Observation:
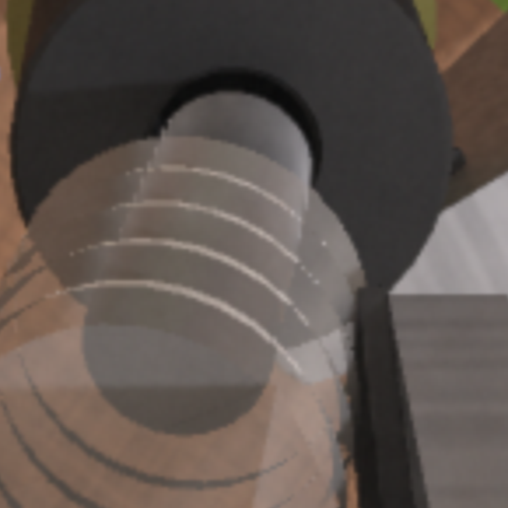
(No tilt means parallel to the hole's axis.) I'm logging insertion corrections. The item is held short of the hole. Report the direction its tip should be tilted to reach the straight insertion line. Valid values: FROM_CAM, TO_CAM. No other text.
TO_CAM

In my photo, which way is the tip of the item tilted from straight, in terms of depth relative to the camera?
Away from the camera

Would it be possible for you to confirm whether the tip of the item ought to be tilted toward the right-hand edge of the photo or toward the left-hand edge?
It ought to be tilted toward the left-hand edge.

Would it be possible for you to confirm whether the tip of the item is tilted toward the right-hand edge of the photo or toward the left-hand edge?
It is tilted toward the right-hand edge.
